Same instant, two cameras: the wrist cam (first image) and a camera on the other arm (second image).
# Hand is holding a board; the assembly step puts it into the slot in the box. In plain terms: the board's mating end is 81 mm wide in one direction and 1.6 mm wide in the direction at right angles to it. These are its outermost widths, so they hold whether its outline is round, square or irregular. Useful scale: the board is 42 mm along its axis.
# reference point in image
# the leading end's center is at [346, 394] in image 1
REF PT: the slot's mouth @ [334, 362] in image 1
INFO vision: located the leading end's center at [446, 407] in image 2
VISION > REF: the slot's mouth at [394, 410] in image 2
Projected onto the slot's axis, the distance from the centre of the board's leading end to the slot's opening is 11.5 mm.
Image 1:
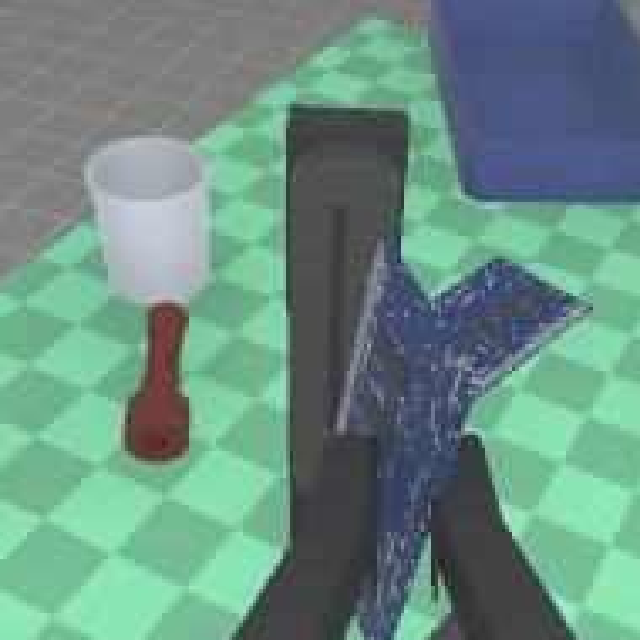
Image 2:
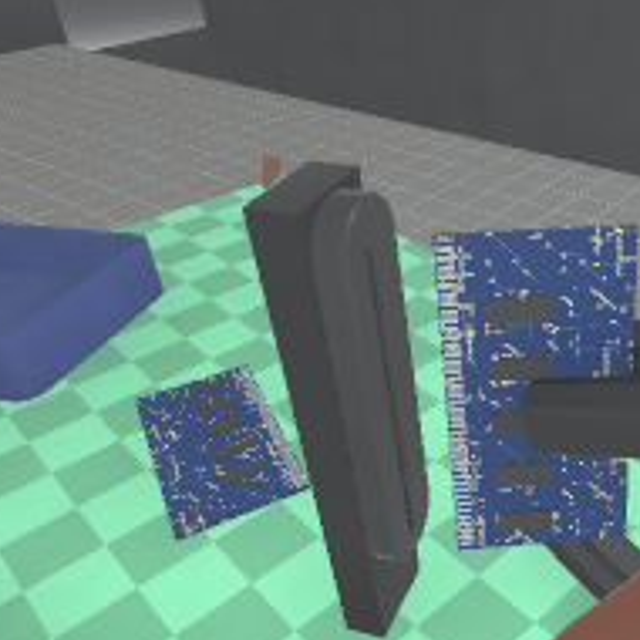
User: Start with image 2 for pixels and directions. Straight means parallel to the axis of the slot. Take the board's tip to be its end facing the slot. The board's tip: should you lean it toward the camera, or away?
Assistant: away

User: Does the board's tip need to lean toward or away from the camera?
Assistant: It needs to lean away from the camera.

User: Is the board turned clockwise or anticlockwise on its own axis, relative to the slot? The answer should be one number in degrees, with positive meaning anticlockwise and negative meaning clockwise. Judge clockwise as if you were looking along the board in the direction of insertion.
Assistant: -9

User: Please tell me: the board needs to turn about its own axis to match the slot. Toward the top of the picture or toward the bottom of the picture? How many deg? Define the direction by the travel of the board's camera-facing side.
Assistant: Down, 9°

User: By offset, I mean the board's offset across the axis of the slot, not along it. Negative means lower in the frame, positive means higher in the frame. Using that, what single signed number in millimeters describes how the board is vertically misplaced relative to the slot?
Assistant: +3 mm

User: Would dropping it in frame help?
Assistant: Yes

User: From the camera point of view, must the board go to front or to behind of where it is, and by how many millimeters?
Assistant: To front, 1 mm

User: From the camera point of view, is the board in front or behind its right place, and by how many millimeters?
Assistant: Behind, 1 mm

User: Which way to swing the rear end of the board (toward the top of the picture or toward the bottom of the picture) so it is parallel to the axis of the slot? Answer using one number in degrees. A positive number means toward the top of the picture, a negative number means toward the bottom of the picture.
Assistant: -14

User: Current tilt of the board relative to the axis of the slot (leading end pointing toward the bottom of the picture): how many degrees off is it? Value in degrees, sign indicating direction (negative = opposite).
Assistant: 14

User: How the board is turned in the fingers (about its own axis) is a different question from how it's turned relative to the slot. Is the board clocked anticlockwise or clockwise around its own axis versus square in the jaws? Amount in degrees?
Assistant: Clockwise, 13°
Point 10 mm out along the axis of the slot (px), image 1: [332, 393]
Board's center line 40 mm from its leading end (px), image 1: [418, 533]
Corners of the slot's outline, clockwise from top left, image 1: [332, 211], [345, 211], [335, 483], [326, 482]
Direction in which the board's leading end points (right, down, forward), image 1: [-0.38, -0.64, 0.67]
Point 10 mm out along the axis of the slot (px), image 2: [435, 418]
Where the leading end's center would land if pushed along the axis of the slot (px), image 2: [399, 399]
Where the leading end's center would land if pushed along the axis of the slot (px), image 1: [347, 359]
